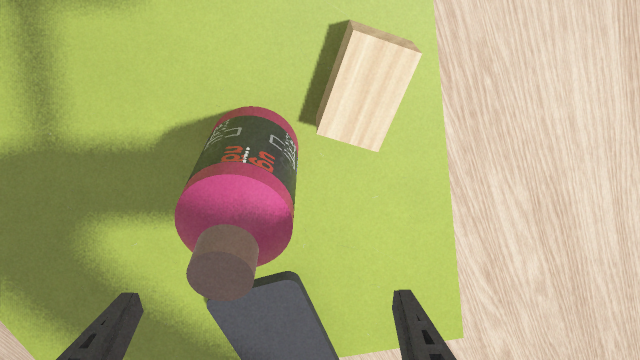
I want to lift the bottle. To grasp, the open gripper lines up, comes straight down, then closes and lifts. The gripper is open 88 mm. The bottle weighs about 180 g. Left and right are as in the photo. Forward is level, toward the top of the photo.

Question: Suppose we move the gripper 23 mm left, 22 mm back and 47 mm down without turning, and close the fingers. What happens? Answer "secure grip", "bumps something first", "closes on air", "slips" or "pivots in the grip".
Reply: secure grip

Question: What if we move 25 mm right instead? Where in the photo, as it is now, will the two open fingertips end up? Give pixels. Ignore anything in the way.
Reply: (213, 301) and (463, 298)

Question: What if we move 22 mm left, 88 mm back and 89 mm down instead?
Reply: (185, 294) and (324, 293)

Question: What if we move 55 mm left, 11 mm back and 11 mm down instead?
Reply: (12, 302) and (242, 300)
